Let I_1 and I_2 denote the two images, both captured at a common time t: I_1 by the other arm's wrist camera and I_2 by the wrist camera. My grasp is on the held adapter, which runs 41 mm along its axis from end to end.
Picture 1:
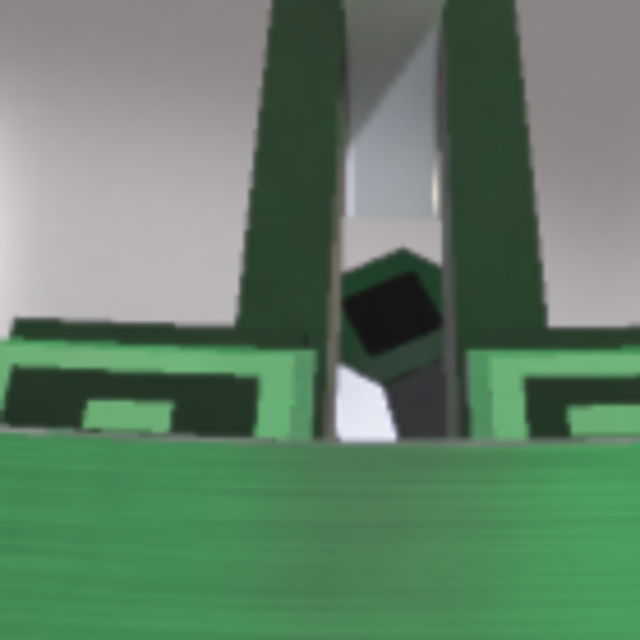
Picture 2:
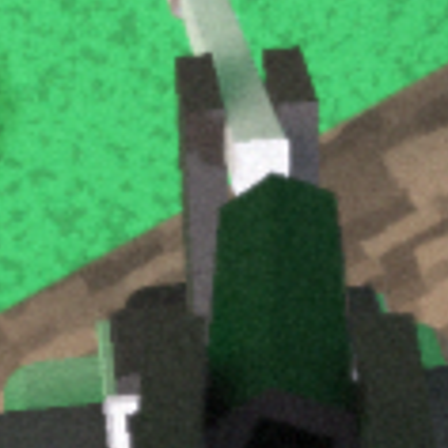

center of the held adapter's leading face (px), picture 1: (392, 313)
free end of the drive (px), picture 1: (392, 184)
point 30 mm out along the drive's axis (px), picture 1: (391, 409)
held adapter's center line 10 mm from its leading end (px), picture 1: (410, 382)
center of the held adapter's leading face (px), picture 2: (282, 228)
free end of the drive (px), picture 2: (260, 166)
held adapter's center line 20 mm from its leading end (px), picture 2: (282, 326)
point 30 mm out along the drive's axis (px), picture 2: (305, 293)
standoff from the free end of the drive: 15.7 mm
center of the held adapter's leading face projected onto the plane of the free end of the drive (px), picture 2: (260, 167)
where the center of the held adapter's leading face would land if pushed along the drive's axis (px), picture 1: (392, 186)

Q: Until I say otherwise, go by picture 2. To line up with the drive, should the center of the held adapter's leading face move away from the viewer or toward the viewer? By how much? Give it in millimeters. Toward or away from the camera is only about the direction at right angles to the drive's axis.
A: toward, 0.2 mm

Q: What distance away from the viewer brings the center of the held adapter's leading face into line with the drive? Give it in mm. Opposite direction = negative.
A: -0.2

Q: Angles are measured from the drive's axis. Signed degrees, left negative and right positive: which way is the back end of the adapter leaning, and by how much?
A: -8°

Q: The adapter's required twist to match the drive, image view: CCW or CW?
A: CCW

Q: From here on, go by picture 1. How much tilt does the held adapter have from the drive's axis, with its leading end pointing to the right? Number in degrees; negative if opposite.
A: -9

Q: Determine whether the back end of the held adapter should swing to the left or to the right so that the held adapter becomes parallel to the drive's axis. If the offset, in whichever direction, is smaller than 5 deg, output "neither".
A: left
